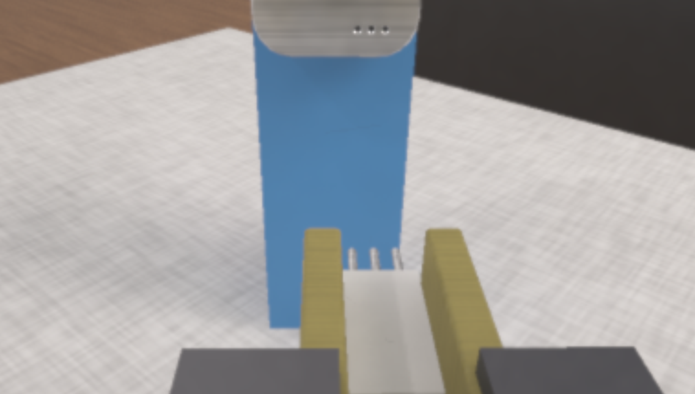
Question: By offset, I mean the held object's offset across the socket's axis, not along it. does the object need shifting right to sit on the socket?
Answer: yes
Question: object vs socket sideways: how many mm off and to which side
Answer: 7.6 mm, left
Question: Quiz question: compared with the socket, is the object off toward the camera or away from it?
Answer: Away from it
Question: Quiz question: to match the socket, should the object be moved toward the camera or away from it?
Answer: Toward it
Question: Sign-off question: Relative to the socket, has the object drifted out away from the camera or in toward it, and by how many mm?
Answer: Out away from the camera, 14.0 mm
